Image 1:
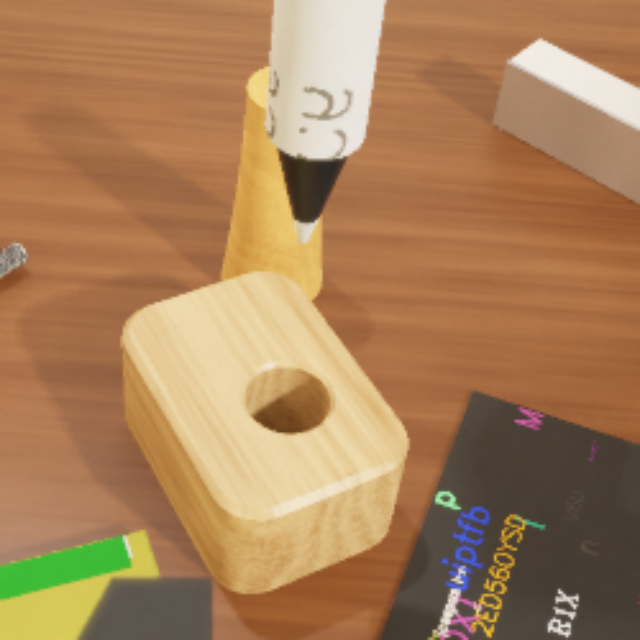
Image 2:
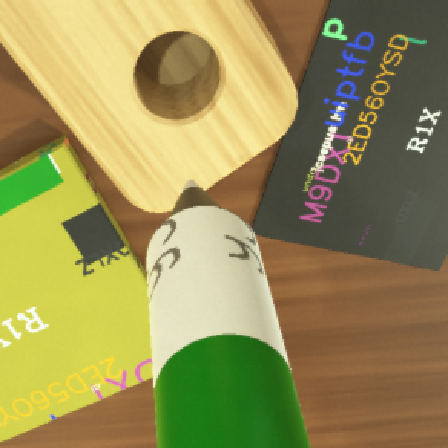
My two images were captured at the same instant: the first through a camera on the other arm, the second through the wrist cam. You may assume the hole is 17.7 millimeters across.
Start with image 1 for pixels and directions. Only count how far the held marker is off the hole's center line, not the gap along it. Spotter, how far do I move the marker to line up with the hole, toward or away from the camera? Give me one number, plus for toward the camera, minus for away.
-2 mm
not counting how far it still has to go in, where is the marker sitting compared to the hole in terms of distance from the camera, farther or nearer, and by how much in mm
nearer, 2 mm
